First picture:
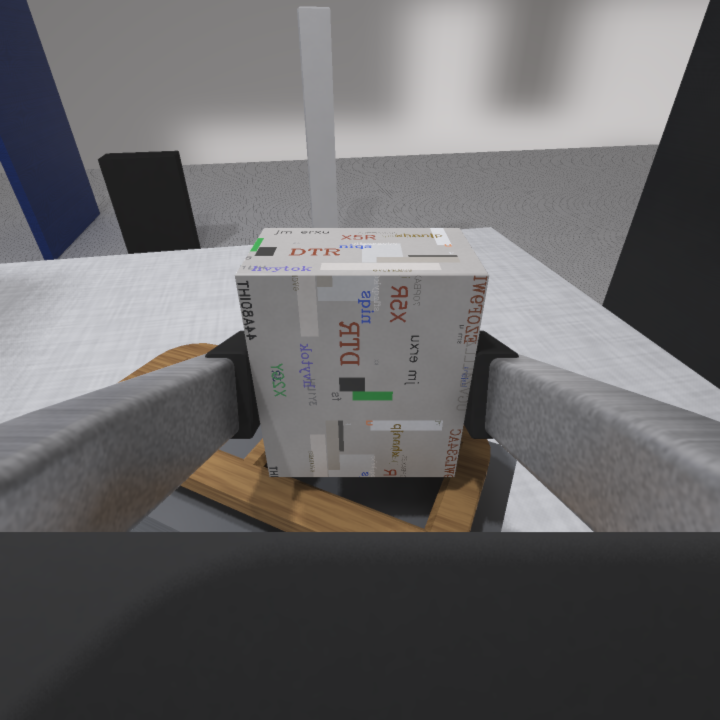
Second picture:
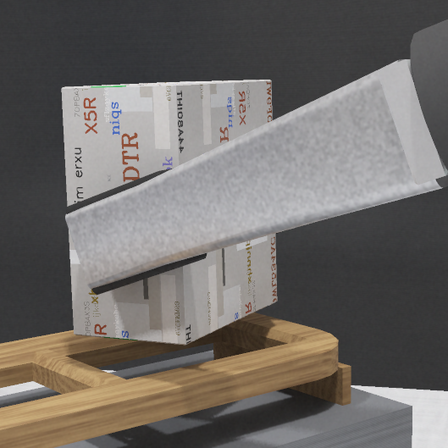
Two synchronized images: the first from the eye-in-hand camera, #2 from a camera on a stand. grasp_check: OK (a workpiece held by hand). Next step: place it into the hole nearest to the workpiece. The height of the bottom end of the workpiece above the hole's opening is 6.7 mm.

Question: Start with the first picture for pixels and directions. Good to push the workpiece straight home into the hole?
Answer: No. Turn the workpiece 25° clockwise, as seen from its back end. Then guide it straight in.
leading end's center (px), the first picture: (362, 438)
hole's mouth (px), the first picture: (361, 453)
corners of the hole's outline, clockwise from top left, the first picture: (314, 400), (456, 444), (424, 524), (262, 462)
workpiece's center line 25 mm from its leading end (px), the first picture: (362, 370)
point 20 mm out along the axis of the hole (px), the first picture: (360, 403)
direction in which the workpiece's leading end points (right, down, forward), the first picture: [0.00, 0.83, 0.56]
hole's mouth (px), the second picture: (179, 343)
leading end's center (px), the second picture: (181, 317)
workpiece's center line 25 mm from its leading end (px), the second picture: (177, 219)
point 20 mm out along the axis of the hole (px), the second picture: (178, 265)
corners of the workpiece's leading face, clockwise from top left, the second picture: (73, 335), (177, 295), (277, 302), (185, 345)
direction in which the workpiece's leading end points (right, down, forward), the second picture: [0.03, 0.99, 0.13]
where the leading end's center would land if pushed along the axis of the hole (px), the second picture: (181, 343)
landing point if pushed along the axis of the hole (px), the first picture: (362, 454)
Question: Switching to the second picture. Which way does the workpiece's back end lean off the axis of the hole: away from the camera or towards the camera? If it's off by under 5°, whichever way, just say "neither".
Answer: neither
